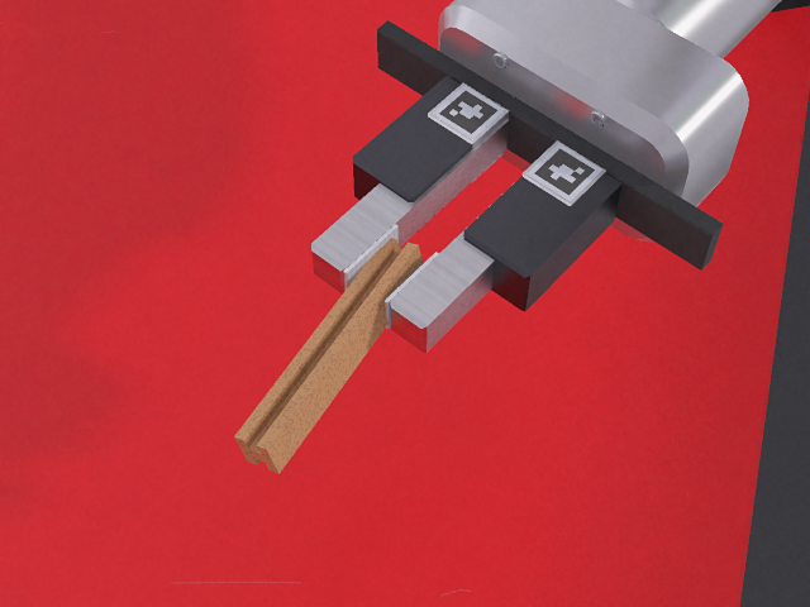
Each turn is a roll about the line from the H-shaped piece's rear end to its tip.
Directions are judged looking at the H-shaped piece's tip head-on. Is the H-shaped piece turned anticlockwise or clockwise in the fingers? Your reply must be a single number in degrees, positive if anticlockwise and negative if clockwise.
16
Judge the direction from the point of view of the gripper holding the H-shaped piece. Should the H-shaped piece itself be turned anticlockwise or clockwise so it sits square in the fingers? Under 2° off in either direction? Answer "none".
Anticlockwise
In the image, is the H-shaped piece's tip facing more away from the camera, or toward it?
Toward
